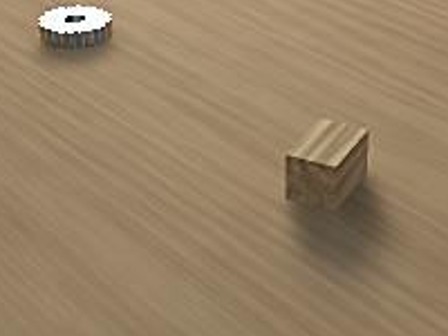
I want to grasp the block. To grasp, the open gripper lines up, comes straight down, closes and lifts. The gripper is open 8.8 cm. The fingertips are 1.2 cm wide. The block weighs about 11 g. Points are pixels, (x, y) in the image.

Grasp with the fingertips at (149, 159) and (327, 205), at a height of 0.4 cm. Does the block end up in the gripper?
No.
